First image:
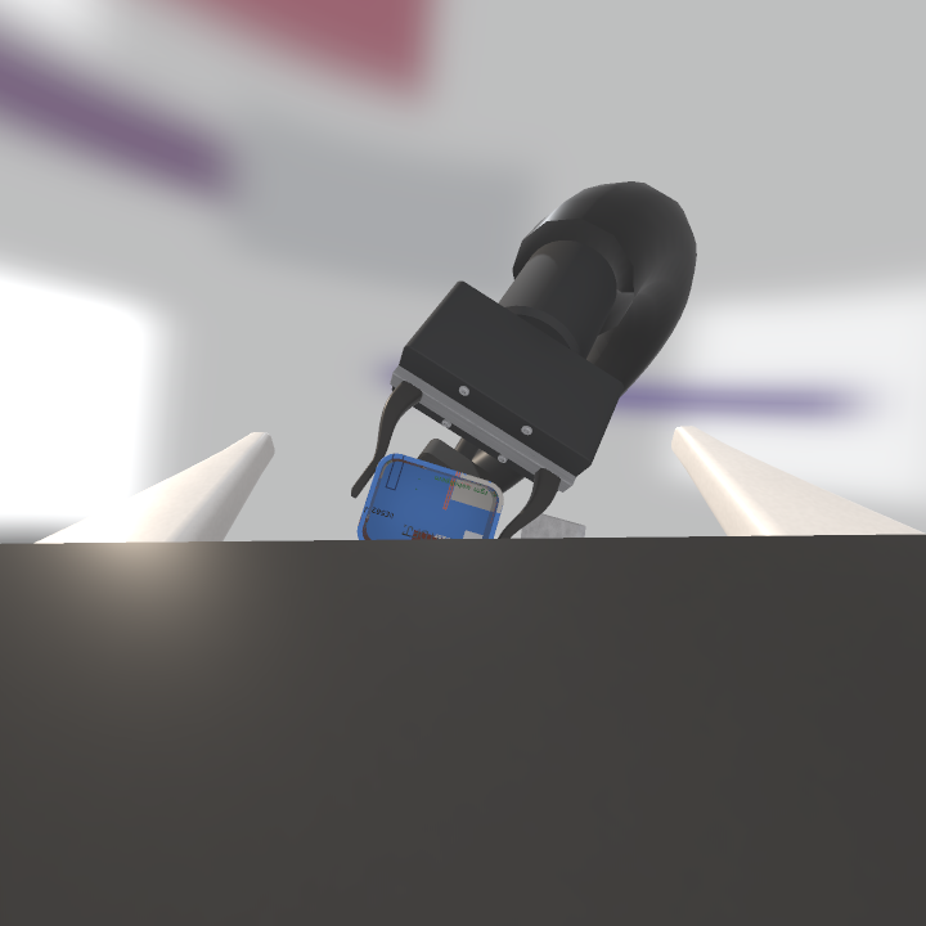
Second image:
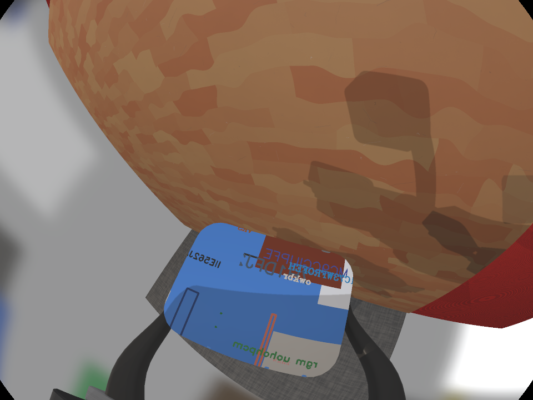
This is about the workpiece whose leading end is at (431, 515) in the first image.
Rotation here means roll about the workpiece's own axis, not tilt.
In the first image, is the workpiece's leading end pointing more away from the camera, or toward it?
toward

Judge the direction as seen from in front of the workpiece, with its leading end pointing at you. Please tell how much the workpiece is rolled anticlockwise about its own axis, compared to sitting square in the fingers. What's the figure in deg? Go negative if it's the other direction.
15

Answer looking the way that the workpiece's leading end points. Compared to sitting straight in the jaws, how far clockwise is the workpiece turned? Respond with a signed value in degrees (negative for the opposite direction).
15

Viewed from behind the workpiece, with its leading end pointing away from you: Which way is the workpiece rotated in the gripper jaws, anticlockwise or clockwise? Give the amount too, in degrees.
clockwise, 15°
